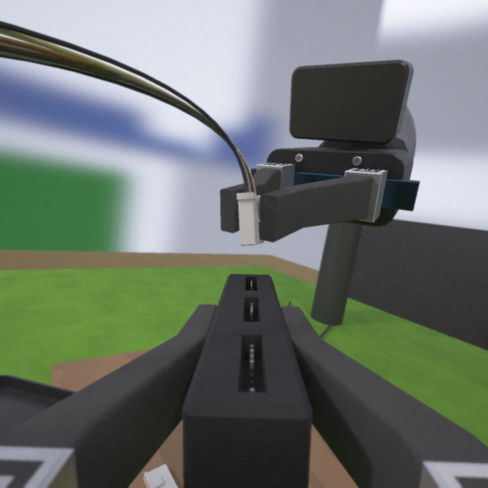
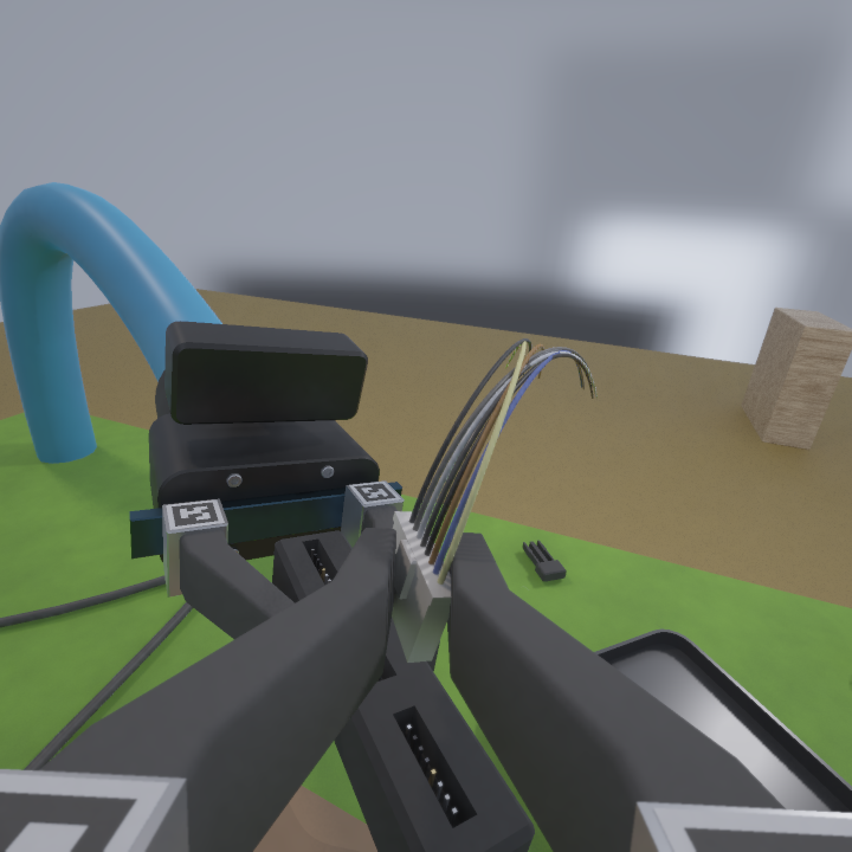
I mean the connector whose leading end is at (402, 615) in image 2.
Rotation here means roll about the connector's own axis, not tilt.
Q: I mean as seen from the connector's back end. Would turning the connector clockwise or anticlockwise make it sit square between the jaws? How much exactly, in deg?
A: 21° clockwise
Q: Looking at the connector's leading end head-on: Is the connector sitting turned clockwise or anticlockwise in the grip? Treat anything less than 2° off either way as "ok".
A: clockwise
